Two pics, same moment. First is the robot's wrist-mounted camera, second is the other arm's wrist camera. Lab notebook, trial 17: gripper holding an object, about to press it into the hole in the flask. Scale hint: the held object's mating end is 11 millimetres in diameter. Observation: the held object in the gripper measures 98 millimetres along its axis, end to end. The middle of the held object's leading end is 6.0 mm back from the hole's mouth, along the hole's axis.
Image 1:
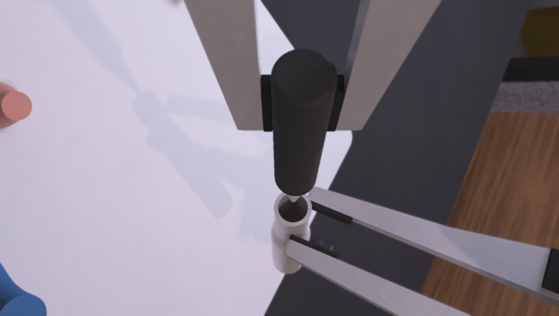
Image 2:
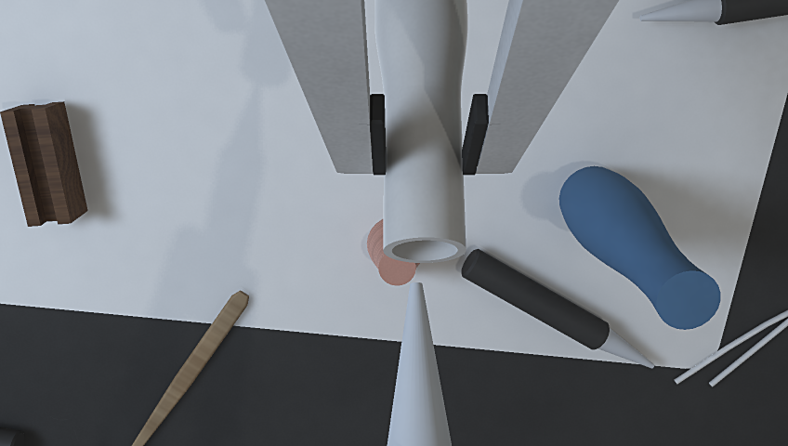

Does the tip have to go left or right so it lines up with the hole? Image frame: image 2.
right
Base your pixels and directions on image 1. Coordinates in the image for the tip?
[293, 199]
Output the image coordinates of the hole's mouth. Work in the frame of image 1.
[292, 207]
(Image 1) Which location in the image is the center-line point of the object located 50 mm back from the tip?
[297, 154]
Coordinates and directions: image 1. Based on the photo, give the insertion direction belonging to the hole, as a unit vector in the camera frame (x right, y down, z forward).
[0.00, 0.34, 0.94]
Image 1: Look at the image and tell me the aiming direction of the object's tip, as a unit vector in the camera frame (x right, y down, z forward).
[0.00, 0.34, 0.94]
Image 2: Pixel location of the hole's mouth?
[424, 250]
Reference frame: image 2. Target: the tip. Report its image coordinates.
[416, 284]
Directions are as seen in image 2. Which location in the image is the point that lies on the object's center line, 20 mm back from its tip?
[418, 398]
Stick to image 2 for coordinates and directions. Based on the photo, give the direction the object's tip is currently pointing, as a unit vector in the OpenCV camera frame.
[-0.01, -0.94, 0.35]
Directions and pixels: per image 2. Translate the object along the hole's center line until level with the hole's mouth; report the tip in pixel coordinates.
[415, 251]
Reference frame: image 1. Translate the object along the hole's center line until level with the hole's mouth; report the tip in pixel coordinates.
[293, 203]
